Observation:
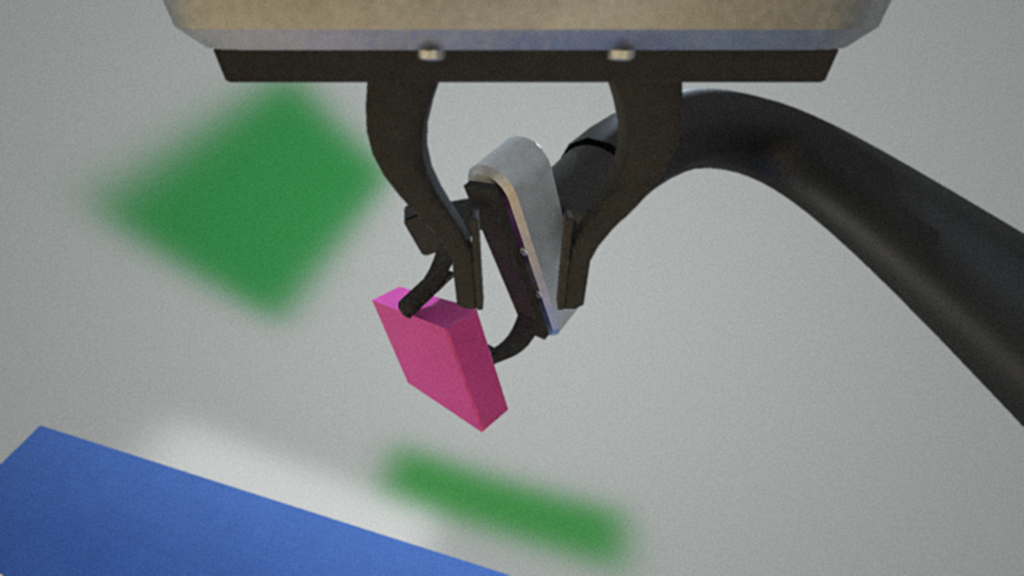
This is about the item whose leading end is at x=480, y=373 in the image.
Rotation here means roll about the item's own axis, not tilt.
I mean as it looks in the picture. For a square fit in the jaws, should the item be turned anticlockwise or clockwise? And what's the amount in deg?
anticlockwise, 15.8°
